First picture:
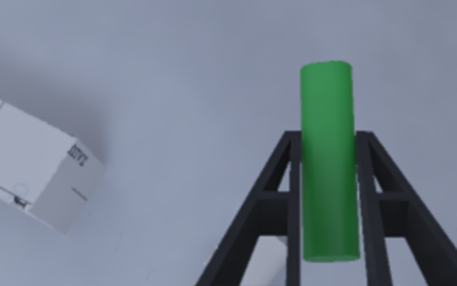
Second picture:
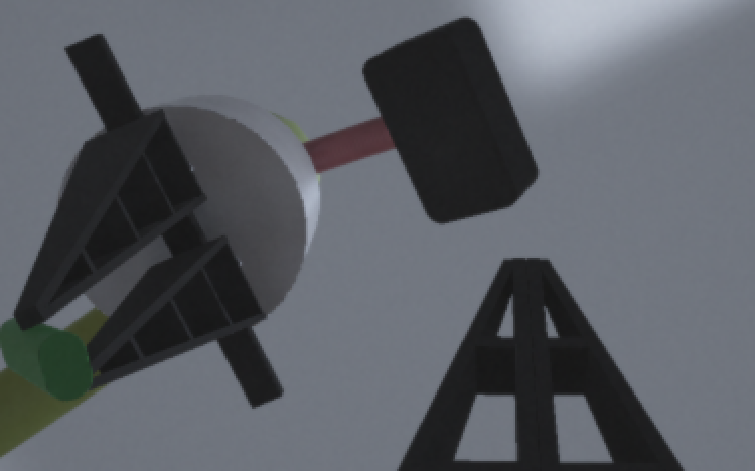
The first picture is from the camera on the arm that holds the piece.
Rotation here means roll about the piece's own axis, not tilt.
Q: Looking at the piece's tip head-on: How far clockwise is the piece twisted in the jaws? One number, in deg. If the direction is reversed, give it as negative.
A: 13
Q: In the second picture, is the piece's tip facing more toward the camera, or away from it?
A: toward
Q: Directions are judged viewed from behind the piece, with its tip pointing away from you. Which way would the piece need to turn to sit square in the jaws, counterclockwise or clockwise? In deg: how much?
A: 13° clockwise
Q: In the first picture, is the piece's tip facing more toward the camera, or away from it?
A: away
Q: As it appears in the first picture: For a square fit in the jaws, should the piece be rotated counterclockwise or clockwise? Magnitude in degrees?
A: 13° clockwise
